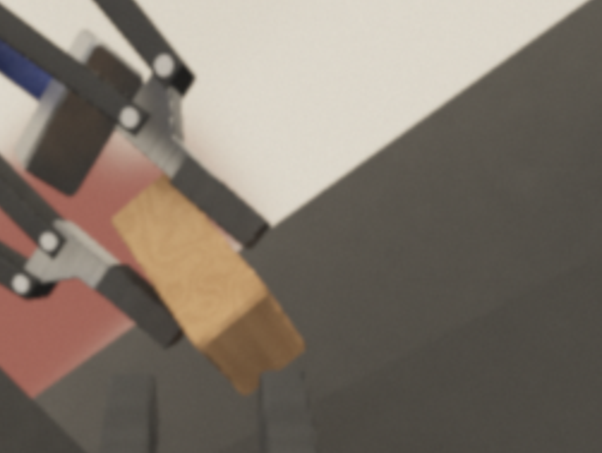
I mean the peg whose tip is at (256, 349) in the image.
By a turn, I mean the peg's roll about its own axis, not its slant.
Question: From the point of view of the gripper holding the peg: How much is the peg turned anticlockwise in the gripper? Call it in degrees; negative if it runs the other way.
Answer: +15
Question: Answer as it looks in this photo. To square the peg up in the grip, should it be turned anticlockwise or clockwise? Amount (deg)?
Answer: 15° anticlockwise
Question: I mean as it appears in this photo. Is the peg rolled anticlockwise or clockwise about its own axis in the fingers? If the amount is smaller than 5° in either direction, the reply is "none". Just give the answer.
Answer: clockwise
